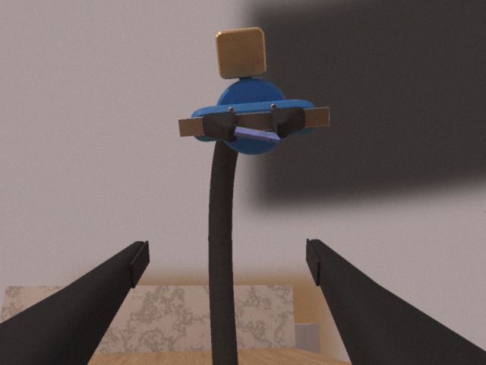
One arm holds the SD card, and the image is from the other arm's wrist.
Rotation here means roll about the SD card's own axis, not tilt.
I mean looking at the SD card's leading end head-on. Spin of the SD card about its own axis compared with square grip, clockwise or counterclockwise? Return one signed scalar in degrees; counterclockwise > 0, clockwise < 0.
-14
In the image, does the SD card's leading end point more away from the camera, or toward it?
Toward
